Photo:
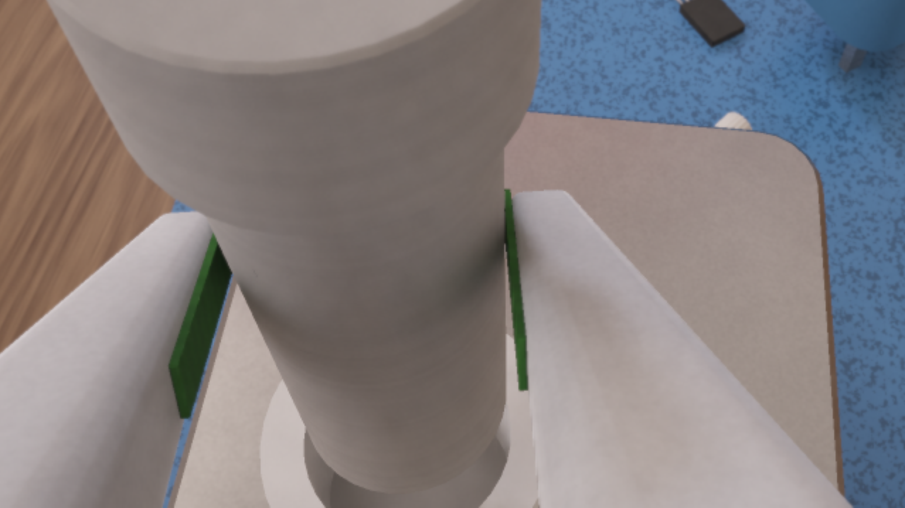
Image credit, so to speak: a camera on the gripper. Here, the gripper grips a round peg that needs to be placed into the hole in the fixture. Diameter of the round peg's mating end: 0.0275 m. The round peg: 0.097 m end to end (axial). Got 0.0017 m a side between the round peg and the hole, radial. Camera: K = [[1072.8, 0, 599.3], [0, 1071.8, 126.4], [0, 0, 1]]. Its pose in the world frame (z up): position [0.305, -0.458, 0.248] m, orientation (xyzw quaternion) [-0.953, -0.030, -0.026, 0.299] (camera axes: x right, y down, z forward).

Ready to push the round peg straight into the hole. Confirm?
Yes. It's lined up and straight, so push it straight in.

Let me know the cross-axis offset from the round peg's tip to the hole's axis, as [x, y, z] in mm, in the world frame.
[-1.0, -0.2, 0.0]

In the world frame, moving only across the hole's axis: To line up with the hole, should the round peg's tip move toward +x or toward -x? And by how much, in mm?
-x, 1.0 mm

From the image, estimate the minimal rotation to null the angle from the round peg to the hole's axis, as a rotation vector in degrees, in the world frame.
[0, 0, 0]

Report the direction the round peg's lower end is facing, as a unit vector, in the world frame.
[0.00, 0.00, -1.00]

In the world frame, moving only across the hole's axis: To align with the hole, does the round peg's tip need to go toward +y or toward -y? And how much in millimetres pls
-y, 0.2 mm

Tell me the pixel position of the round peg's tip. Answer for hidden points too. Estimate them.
(407, 397)

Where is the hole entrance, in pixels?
(408, 434)

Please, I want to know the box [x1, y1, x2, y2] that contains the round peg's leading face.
[321, 319, 492, 482]

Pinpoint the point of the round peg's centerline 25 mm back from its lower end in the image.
(390, 322)

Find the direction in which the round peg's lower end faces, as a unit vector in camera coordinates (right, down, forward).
[-0.07, 0.57, 0.82]

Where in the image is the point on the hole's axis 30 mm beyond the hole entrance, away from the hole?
(390, 355)

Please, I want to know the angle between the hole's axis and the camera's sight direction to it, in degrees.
19°

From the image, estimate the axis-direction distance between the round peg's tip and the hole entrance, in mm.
14.9 mm

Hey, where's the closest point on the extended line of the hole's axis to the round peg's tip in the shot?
(400, 398)

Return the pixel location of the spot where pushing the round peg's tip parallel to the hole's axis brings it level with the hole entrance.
(415, 433)

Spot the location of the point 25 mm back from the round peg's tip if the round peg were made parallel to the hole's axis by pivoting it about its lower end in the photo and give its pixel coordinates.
(390, 321)
